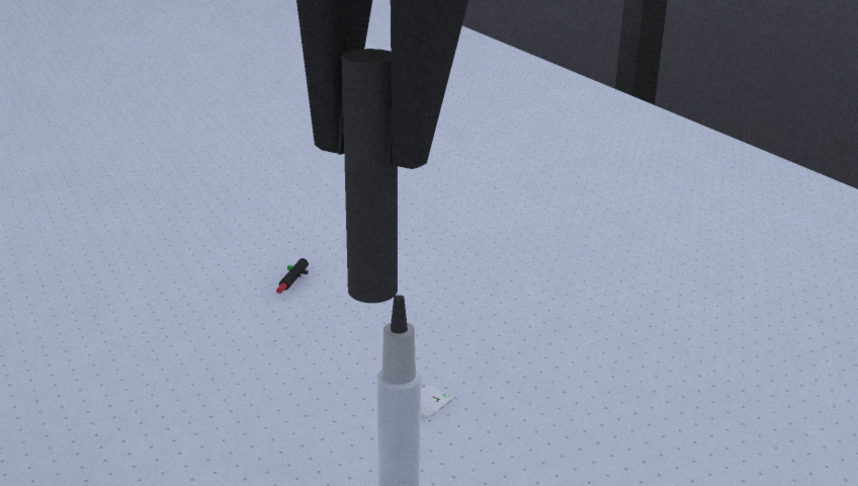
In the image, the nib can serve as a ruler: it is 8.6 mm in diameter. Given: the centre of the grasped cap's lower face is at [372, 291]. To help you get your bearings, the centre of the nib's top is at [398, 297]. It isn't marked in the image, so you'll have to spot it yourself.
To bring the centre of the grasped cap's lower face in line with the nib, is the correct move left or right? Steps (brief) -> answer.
Lower end at [372, 291], nib at [398, 297]
Gap along the axis ≈ 8.2 mm
Pushed straight on, it lands at [373, 322]
Its miss has a component of 25.8 px left
Scale that way ≈ 4.24 px/mm
Offset = 25.8 / 4.24 = 6.1 mm
So: Right
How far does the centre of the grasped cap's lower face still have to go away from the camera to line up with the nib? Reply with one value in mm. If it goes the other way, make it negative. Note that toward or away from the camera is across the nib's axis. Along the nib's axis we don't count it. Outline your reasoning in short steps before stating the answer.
Lower end at [372, 291], nib at [398, 297]
Gap along the axis ≈ 8.2 mm
Pushed straight on, it lands at [373, 322]
Its miss has a component of 25.1 px towards the camera
Scale that way ≈ 2.12 px/mm
Offset = 25.1 / 2.12 = 11.8 mm
So: +11.8
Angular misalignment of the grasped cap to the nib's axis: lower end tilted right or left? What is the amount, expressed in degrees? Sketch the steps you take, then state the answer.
Lower end at [372, 291]
50 mm back along its center line: [369, 76]
If it were straight, that would be at [369, 76]
The difference has a component of 0.0 px left
At about 4.92 px/mm, that's 0.0 / 4.92 = 0.0 mm
Its top leans asin(0.0 / 50) = 0° that way
So: 0°
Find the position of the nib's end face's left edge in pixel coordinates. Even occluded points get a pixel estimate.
[393, 297]
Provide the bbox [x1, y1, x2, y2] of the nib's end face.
[393, 294, 404, 300]
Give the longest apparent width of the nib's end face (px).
11 px
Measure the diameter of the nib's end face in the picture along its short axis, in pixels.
5 px
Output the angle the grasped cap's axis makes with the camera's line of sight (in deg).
61°
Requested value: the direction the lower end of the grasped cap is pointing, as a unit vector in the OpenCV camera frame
[-0.01, 0.90, 0.44]
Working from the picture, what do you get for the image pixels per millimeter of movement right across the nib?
4.1
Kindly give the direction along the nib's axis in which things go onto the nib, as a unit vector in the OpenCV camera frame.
[-0.01, 0.90, 0.44]
